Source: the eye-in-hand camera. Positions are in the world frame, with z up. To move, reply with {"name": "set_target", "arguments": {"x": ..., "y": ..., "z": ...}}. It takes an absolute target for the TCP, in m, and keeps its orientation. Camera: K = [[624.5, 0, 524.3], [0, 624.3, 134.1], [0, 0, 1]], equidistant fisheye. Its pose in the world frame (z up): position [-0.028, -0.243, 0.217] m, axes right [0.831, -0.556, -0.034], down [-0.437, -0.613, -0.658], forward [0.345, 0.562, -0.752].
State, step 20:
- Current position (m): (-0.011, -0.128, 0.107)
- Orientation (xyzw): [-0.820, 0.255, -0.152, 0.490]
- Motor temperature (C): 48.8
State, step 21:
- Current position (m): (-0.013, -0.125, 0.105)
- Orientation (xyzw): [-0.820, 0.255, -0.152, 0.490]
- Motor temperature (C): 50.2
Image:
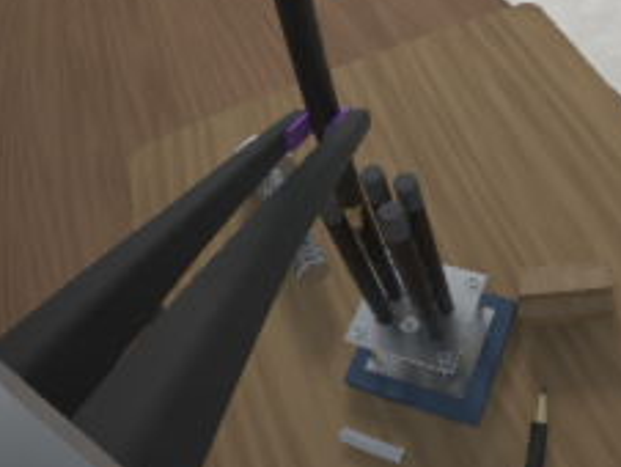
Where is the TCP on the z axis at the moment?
0.105 m
